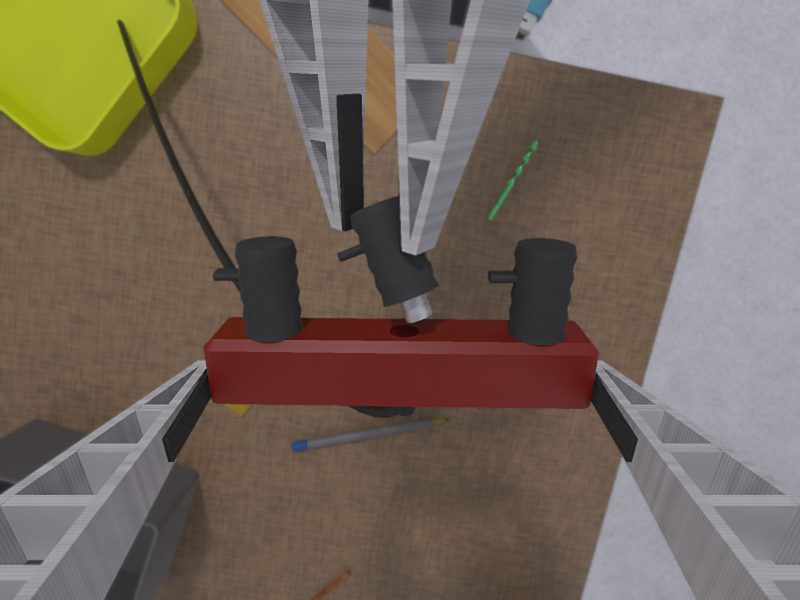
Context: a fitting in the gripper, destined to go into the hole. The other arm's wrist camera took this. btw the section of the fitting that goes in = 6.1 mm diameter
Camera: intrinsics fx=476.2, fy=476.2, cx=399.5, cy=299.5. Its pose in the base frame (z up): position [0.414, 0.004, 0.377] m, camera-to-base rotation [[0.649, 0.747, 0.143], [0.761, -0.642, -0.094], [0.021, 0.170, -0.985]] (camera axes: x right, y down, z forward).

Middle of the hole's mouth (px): (404, 331)
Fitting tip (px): (419, 318)
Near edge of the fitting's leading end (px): (418, 320)
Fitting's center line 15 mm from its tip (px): (395, 255)
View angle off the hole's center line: 65 degrees
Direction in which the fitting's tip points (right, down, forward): [0.36, 0.93, 0.10]
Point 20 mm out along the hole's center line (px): (404, 248)
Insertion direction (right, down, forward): [0.00, 0.93, 0.37]
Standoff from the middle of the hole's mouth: 5.1 mm
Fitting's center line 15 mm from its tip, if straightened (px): (421, 253)
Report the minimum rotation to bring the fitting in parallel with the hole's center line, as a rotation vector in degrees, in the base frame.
[6, 14, -21]
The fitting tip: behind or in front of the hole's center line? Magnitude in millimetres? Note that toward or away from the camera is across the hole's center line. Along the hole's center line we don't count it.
4.1 mm in front
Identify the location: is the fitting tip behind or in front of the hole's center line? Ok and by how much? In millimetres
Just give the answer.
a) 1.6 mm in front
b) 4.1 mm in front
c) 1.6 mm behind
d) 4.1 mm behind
b
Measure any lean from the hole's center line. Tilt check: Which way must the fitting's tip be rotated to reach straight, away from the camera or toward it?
The tip must be rotated 14° away from the camera.
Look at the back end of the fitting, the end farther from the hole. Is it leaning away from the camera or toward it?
Away
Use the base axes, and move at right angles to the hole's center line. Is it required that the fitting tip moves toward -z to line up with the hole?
Yes
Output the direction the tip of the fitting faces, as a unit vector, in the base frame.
[0.94, -0.33, 0.06]
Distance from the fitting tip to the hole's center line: 5.4 mm
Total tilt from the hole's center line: 26 degrees
